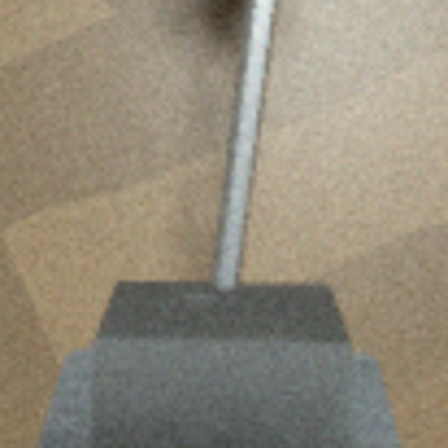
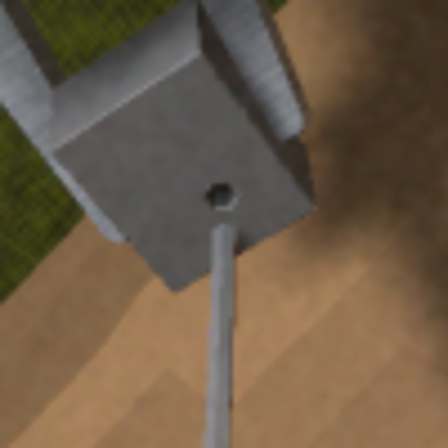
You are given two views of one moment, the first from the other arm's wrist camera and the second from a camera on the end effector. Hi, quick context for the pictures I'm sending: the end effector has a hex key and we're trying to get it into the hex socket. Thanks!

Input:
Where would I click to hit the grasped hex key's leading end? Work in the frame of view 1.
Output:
[224, 286]
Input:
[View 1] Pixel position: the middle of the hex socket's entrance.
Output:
[200, 298]
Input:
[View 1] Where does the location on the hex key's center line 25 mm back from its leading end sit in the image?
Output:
[256, 49]
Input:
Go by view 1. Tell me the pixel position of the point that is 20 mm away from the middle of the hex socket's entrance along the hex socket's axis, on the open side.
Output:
[203, 102]
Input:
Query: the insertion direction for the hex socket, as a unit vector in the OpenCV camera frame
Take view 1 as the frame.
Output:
[-0.03, 0.98, 0.18]
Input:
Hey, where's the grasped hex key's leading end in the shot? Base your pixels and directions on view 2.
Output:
[225, 232]
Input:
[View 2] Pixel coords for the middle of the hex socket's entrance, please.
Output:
[221, 197]
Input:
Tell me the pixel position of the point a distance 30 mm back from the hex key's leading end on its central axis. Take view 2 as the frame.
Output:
[219, 389]
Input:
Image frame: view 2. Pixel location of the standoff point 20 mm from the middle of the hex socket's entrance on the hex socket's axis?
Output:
[228, 285]
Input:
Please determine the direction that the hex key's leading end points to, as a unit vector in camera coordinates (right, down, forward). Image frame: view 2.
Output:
[0.00, -0.78, 0.63]
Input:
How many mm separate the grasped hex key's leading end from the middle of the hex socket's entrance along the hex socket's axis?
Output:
0.3 mm
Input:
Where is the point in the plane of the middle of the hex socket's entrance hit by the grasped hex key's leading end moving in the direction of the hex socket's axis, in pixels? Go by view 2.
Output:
[225, 230]
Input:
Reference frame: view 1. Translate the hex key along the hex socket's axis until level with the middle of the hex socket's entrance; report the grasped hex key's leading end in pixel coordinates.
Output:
[224, 289]
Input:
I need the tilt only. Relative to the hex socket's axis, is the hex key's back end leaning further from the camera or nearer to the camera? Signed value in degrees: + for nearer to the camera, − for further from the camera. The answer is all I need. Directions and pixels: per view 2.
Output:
-5
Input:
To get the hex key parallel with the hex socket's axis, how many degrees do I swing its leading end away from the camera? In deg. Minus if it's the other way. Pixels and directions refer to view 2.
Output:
5
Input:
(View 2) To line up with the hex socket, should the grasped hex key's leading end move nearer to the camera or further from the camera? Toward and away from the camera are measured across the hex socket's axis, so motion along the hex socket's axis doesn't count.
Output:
Nearer
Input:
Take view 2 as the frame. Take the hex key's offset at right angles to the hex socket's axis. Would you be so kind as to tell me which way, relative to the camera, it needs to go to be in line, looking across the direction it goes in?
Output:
Toward the camera
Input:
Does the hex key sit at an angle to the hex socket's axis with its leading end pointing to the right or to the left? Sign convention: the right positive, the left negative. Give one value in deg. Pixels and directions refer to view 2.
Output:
4
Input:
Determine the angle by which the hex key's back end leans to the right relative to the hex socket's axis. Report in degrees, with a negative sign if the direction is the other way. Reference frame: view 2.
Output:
-4
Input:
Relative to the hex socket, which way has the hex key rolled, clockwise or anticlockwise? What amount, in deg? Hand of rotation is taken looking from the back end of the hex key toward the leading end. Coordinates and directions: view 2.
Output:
Can't tell exactly from this view: somewhere between 44° clockwise and 4° anticlockwise. A closer look or another angle would help.
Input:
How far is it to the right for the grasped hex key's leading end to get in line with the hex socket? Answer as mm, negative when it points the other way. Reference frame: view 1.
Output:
-2.5
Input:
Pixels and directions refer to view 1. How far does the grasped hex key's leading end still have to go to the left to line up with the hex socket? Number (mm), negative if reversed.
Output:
2.5
